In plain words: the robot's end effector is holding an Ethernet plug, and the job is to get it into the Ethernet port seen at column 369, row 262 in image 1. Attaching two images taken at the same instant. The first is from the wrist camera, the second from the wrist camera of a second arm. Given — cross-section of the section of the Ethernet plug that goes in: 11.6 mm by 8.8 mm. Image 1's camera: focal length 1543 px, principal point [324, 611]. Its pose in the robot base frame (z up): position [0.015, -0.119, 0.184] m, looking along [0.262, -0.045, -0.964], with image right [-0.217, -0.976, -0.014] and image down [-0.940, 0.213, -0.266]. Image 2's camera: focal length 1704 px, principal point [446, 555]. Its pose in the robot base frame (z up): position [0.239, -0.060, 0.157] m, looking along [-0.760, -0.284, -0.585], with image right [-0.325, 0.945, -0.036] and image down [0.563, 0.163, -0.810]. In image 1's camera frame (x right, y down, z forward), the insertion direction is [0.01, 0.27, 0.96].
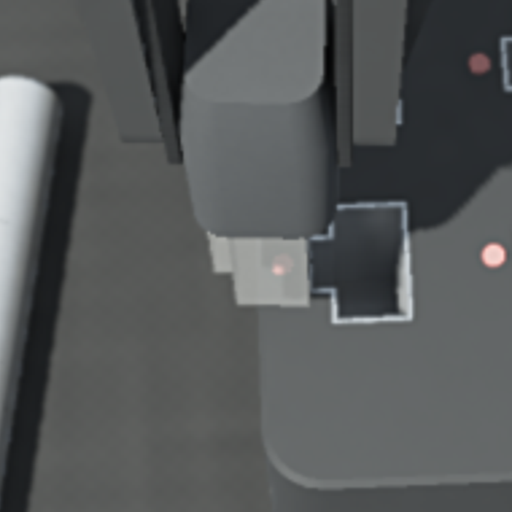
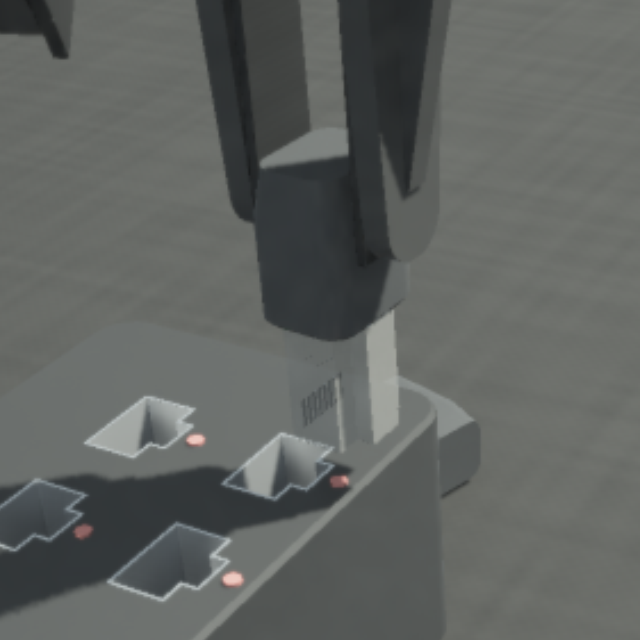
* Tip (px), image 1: [275, 249]
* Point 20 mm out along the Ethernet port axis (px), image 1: [373, 148]
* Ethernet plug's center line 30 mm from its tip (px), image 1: [257, 49]
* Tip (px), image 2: [347, 423]
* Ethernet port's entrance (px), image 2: [278, 465]
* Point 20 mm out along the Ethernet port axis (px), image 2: [261, 316]
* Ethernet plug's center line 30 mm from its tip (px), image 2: [327, 179]
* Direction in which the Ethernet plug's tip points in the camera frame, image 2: [0.04, 0.81, 0.59]
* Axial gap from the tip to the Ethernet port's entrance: 7.1 mm
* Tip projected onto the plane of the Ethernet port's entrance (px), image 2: [351, 475]
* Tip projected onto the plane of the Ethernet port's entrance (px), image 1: [278, 285]
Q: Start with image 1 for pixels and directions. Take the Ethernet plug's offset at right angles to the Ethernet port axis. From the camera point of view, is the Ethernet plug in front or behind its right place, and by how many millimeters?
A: In front, 2.2 mm
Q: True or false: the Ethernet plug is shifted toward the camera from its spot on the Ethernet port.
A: True
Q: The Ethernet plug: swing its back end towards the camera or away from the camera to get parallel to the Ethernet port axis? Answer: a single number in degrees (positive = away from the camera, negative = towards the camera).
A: 0
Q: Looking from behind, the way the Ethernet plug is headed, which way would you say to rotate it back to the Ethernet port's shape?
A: Counterclockwise.
